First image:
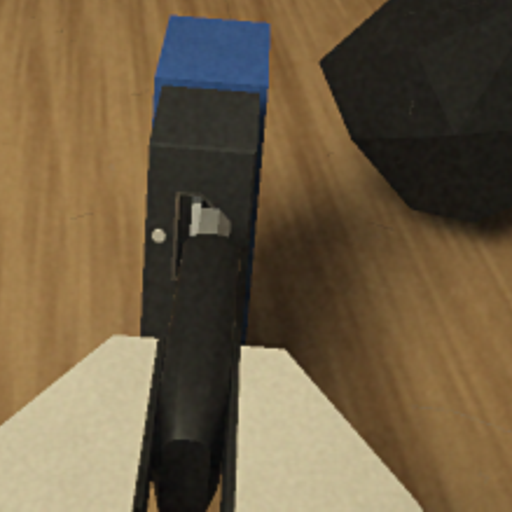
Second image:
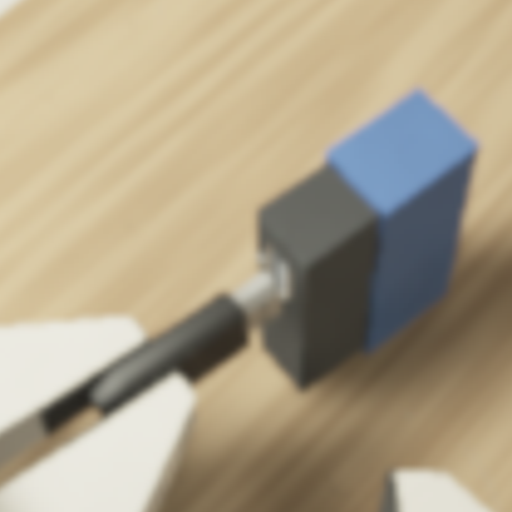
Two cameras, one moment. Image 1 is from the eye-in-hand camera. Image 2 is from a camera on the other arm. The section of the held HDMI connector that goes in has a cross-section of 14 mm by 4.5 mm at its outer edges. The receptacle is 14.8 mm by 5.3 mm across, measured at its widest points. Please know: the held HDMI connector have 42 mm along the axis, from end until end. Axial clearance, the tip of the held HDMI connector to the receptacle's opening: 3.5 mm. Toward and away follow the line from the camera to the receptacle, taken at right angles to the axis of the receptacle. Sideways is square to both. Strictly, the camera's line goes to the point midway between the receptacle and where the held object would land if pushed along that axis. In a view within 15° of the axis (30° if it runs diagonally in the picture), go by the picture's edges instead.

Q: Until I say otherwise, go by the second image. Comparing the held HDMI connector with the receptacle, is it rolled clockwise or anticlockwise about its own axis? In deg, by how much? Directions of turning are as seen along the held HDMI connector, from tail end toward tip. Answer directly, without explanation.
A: clockwise, 1 degree
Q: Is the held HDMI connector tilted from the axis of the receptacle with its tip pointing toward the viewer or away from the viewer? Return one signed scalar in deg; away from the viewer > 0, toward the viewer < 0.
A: -2
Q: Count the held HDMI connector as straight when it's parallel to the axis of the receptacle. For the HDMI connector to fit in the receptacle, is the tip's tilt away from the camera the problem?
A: No
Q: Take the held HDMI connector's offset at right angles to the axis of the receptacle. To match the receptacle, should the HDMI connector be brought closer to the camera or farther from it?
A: Farther
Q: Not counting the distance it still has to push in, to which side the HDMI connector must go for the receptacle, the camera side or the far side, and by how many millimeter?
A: To the far side, 2.2 mm.
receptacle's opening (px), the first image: (194, 237)
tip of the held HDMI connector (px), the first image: (213, 247)
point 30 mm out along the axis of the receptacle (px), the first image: (176, 377)
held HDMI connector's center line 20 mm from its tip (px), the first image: (201, 341)
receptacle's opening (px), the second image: (278, 275)
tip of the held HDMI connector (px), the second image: (274, 293)
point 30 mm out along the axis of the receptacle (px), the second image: (159, 358)
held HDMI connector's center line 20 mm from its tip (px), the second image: (193, 349)
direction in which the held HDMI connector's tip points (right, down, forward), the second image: [0.80, -0.49, 0.35]
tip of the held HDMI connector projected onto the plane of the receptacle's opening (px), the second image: (287, 283)
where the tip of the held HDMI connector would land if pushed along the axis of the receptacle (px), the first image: (214, 233)
